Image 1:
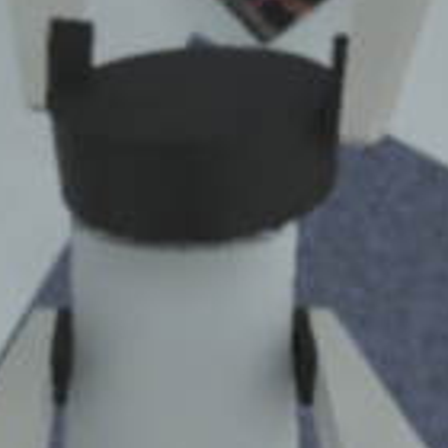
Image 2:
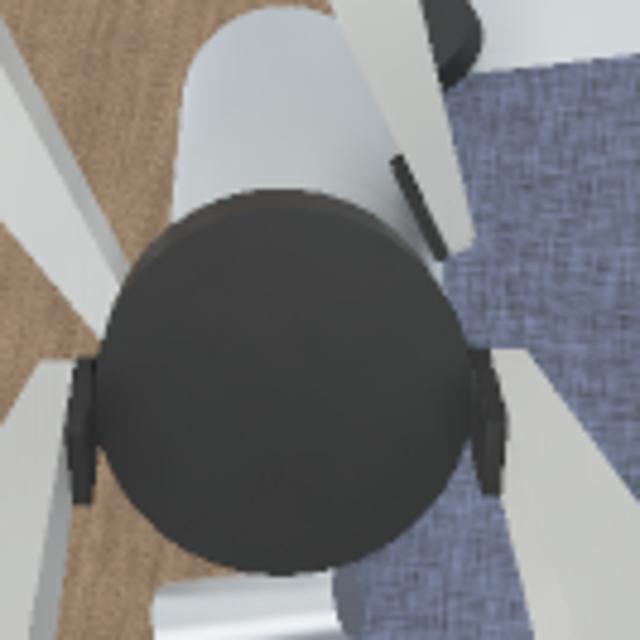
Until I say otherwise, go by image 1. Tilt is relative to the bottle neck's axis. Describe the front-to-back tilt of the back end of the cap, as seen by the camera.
Leaning toward the camera
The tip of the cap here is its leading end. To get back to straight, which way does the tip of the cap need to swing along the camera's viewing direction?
Toward the camera
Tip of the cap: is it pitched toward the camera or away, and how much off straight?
Away, 9°
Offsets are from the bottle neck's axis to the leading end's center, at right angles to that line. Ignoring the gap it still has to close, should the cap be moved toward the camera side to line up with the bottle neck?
No
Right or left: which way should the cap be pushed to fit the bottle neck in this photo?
It should be pushed to the left.
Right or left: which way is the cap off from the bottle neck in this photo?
It's off to the right.
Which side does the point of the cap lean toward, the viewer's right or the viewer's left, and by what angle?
The viewer's right, 4°
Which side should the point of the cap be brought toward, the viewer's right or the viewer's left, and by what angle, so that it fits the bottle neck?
The viewer's left, 4°
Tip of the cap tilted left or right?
Right
